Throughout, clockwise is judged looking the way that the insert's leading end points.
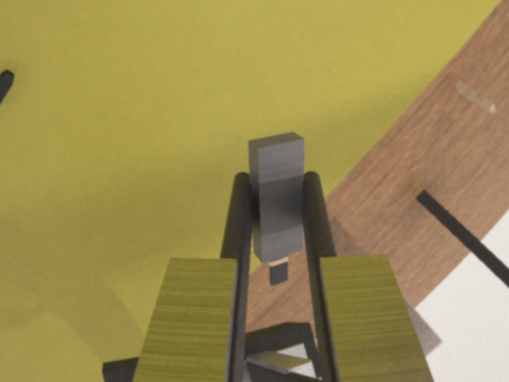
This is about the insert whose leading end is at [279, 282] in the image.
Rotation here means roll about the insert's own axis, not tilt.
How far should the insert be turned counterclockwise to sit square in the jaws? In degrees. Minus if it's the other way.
-27

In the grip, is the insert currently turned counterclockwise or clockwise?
Counterclockwise
